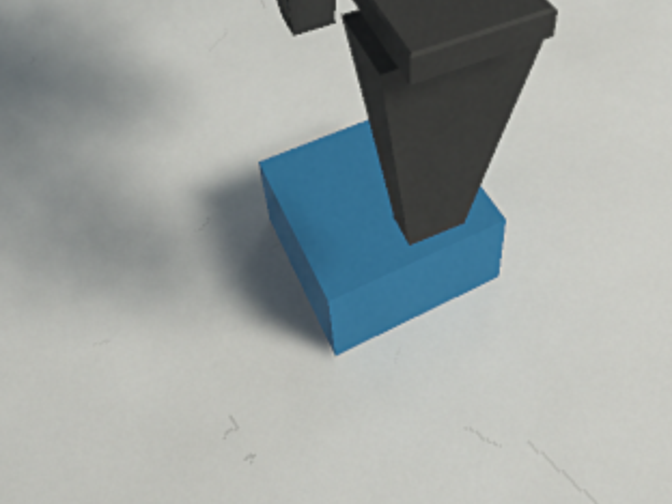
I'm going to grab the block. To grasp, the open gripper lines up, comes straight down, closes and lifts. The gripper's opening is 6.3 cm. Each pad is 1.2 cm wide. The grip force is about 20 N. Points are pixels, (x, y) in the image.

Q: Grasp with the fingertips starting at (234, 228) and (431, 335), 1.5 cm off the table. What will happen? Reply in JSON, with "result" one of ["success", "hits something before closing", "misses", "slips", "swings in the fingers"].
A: {"result": "slips"}
